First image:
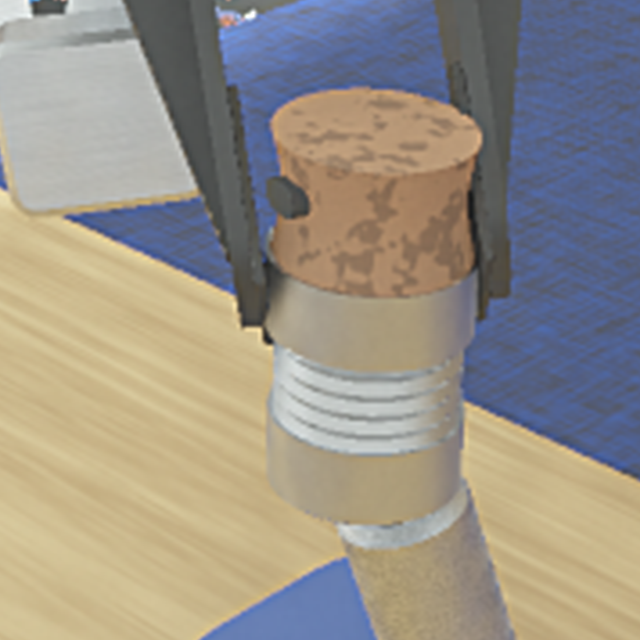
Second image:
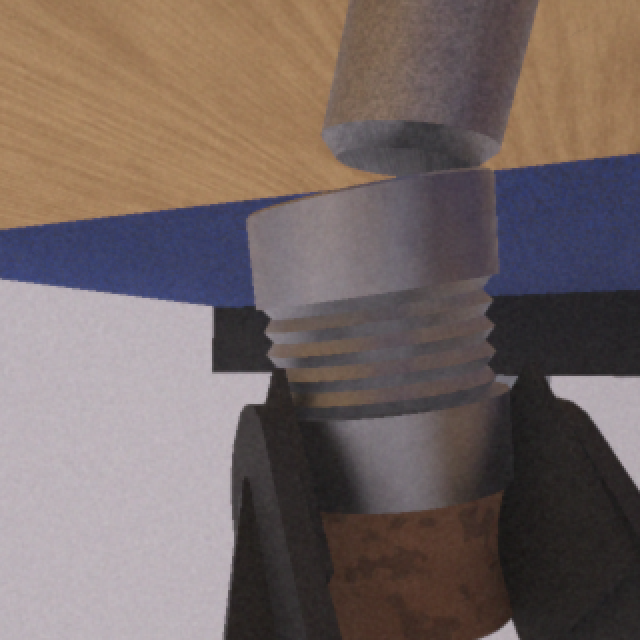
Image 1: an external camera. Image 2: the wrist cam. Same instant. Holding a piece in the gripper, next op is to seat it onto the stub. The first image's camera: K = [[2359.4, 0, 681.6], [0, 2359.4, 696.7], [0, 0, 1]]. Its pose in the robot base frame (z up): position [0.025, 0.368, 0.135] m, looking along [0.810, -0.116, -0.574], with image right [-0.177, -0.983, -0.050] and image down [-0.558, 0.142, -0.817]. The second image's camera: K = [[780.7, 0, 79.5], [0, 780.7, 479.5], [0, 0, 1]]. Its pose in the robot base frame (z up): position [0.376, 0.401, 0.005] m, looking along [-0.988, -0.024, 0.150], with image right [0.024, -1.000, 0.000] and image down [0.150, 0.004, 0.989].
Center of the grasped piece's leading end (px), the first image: (364, 475)
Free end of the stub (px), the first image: (398, 493)
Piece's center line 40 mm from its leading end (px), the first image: (375, 181)
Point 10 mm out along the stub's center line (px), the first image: (377, 429)
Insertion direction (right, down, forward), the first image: [0.19, 0.74, 0.65]
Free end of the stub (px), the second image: (402, 163)
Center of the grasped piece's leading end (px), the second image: (363, 195)
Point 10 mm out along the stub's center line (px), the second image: (380, 260)
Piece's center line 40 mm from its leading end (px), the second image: (392, 554)
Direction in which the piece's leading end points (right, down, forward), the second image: [-0.15, -0.97, -0.20]
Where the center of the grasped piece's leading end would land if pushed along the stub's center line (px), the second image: (372, 157)
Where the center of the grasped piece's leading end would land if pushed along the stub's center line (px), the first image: (372, 499)
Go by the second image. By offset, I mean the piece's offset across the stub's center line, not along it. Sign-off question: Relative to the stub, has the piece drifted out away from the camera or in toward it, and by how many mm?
In toward the camera, 1 mm
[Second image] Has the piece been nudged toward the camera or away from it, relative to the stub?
Toward it
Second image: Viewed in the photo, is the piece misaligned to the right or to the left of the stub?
Left
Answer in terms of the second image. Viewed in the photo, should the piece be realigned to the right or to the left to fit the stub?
Right
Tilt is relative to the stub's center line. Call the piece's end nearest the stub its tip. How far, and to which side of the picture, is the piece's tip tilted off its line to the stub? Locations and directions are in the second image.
17° to the left
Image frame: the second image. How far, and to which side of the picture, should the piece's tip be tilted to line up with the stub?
17° to the right
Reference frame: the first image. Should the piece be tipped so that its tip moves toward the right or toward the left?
Its tip should move toward the right.
